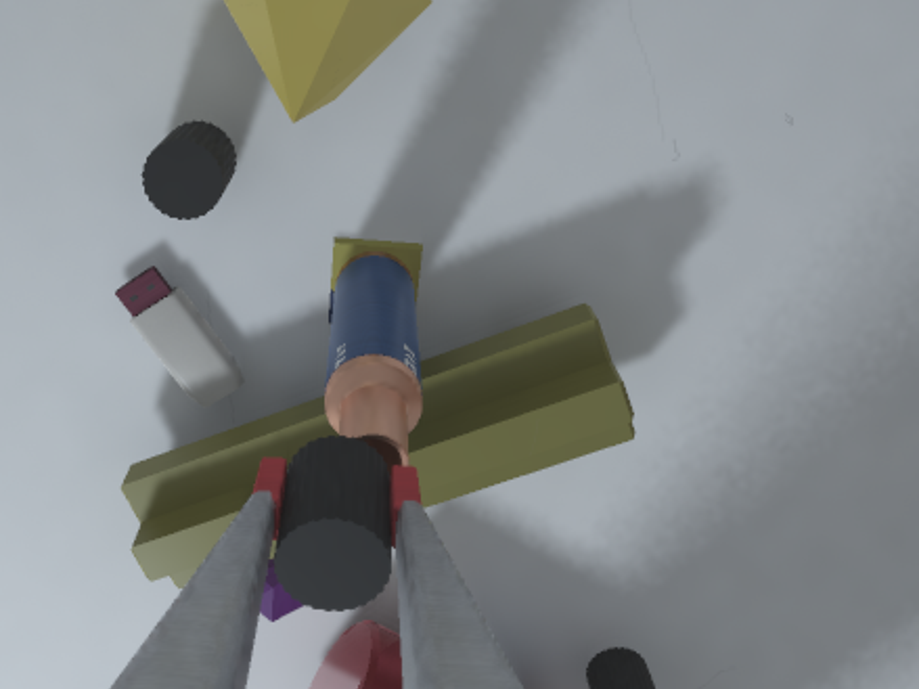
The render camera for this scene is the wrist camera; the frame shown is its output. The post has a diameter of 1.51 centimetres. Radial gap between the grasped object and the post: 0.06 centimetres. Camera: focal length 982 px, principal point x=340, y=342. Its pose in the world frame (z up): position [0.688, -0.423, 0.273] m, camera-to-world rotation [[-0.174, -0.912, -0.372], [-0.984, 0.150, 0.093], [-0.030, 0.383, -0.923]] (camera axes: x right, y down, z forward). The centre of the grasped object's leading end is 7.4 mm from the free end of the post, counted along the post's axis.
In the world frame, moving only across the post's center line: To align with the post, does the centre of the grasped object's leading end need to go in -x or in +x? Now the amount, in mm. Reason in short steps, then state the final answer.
Move right ≈ 7.0 mm, along [-0.20, -0.98, 0.00]
Move away from the camera ≈ 1.0 mm, along [-0.98, 0.20, -0.07]
x: 7.0 × -0.2 + 1.0 × -0.98 = -2.4 mm
Answer: 2.4 mm -x
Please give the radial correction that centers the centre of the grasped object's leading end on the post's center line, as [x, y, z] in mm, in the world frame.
[-2.3, -6.7, 0.0]
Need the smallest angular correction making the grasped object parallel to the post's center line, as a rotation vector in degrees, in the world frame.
[0, 0, 0]
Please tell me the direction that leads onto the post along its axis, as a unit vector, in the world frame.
[0.07, -0.02, -1.00]
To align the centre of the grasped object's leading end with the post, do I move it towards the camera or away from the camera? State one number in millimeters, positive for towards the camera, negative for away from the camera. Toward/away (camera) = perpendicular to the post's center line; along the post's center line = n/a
-1.0
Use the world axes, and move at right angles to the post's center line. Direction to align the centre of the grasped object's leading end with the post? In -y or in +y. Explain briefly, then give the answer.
Move right ≈ 7.0 mm, along [-0.20, -0.98, 0.00]
Move away from the camera ≈ 1.0 mm, along [-0.98, 0.20, -0.07]
y: 7.0 × -0.98 + 1.0 × 0.2 = -6.7 mm
Answer: -y
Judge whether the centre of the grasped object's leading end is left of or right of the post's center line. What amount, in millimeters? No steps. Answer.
7.0 mm left
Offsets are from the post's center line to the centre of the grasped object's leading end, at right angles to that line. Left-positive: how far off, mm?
7.0 mm
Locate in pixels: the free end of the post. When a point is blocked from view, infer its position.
x=372, y=464
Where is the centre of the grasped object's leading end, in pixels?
x=338, y=479
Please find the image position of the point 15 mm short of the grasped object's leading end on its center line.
x=335, y=524
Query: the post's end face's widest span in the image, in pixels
72
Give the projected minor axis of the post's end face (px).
60
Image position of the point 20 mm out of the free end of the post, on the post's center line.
x=372, y=522
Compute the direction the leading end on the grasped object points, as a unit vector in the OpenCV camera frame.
[0.03, -0.45, 0.89]
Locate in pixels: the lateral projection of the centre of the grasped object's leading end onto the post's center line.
x=372, y=484
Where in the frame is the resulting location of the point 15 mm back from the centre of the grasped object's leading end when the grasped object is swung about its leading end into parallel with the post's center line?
x=335, y=524
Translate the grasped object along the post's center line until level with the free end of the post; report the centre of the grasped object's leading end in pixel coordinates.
x=339, y=458
